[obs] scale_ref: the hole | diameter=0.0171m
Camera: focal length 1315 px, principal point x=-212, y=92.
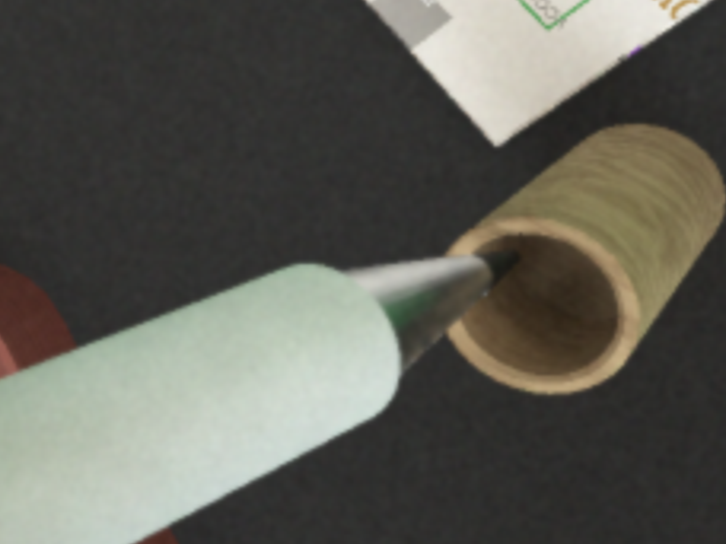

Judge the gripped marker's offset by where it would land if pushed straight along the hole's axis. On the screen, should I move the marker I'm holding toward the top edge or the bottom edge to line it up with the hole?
bottom
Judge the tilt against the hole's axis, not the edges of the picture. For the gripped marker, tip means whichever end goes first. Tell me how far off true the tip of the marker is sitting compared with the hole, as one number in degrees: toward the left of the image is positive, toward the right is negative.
-12°
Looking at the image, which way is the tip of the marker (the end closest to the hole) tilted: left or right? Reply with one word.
right
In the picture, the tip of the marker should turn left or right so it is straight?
left
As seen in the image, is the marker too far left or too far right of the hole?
Too far left
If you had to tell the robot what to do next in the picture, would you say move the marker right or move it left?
I'd say move it right.
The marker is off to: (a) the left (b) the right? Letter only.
a
